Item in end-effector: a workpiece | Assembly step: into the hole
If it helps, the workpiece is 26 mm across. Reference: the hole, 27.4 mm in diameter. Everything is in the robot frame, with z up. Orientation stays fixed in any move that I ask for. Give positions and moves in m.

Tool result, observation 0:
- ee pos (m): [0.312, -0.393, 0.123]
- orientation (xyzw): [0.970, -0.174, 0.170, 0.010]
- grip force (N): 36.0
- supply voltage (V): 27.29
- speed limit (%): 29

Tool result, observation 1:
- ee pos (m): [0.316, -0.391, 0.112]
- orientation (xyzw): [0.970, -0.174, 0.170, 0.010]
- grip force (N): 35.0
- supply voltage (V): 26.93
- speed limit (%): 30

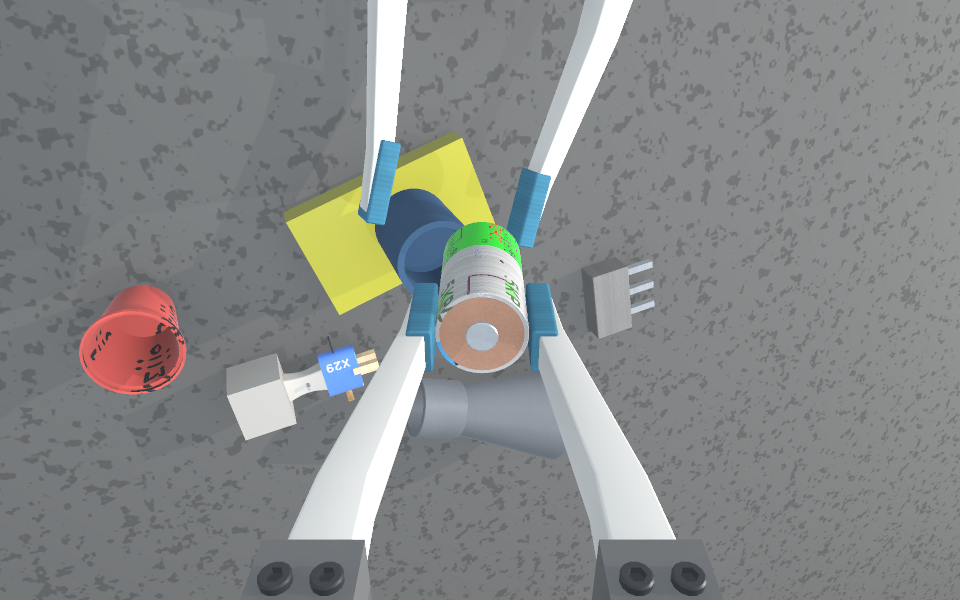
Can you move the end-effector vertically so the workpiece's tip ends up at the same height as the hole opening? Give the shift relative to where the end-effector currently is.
[0.000, 0.000, -0.027]
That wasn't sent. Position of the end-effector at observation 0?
[0.312, -0.393, 0.123]
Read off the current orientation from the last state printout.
[0.970, -0.174, 0.170, 0.010]
